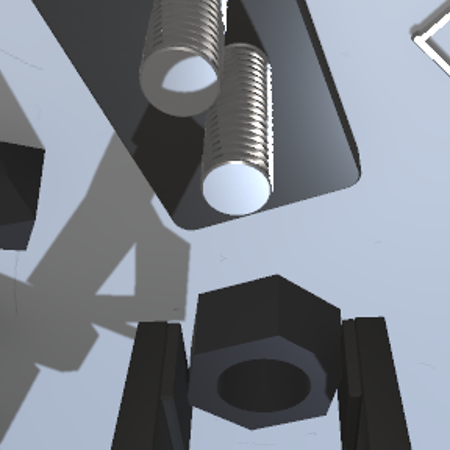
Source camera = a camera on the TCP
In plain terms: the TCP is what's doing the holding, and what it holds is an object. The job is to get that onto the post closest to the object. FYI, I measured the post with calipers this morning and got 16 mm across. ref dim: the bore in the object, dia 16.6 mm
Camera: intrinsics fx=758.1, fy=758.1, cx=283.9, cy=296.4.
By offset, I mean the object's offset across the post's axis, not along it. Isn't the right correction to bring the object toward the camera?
Yes
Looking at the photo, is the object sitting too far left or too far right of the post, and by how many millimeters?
Too far right, 6 mm
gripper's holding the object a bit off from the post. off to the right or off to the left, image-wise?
to the right
